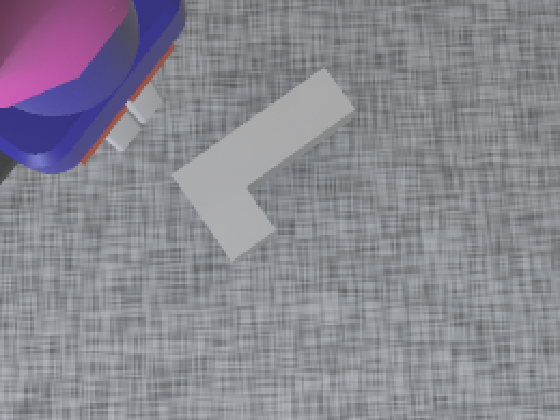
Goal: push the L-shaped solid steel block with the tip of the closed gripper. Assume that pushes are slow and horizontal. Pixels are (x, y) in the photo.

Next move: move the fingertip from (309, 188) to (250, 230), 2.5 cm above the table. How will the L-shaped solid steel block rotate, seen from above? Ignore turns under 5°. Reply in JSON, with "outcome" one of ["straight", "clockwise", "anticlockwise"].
{"outcome": "clockwise"}
